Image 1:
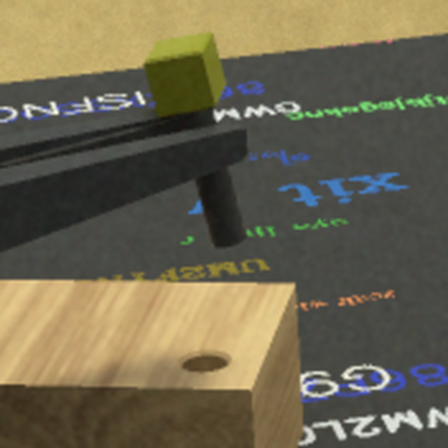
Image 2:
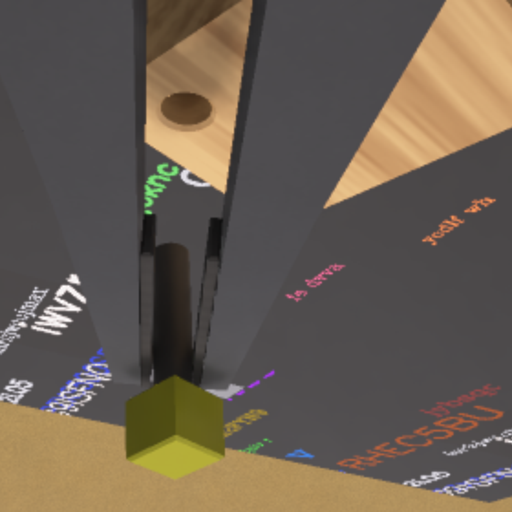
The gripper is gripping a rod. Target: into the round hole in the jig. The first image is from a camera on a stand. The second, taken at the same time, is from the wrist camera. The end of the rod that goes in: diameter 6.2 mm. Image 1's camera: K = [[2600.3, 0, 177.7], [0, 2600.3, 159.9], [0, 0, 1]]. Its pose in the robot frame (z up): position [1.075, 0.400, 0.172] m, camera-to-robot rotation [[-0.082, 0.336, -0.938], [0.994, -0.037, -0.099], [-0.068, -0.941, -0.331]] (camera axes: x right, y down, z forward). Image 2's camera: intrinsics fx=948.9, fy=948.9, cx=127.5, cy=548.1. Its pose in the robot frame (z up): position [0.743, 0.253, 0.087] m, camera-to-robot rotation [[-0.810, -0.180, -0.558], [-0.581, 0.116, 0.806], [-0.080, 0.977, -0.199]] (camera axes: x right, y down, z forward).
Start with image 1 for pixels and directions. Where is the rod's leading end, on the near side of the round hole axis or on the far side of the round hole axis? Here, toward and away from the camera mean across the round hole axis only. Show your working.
Image 1: tip at [229, 240], round hole at [204, 361]
Image 2: tip at [169, 255], round hole at [186, 112]
Let g be the gap along the axis, d the offset away from image 1's camera, and s the offset to the right in image 1
s ≈ 5.6 mm
In image 1 it looks 20.2 mm out along the axis: 0.92 g + 0.4 d = 20.2
In image 2 it looks -0.8 mm across the axis (right is positive): 0.86 d - 0.51 s = -0.8
Solving: g = 20.9 mm, d = 2.4 mm
Final answer: far side
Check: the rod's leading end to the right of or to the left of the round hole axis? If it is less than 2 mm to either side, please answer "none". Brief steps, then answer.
Tip at [229, 240], round hole at [204, 361]
Gap along the axis ≈ 21.0 mm
Pushed straight in, it lands at [236, 353]
Its miss has a component of 32.4 px right
Scale that way ≈ 5.79 px/mm
Offset = 32.4 / 5.79 = 5.6 mm
Final answer: right
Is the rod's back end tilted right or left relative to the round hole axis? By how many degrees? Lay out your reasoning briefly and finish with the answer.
Tip at [229, 240]
30 mm back along its center line: [186, 78]
If it were straight, that would be at [218, 72]
The difference has a component of 32.4 px left
At about 6.0 px/mm, that's 32.4 / 6.0 = 5.4 mm
Its back end leans asin(5.4 / 30) = 10° that way, so its tip points right
Final answer: 10 degrees left
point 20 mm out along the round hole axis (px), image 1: [197, 253]
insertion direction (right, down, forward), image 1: [0.07, 0.94, 0.33]
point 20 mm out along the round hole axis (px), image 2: [177, 229]
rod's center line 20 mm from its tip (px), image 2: [172, 365]
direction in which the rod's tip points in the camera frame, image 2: [-0.01, -0.94, 0.35]
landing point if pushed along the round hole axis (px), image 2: [179, 136]
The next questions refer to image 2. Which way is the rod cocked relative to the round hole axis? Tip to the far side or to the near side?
far side
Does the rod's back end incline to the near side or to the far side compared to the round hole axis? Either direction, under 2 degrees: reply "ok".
near side
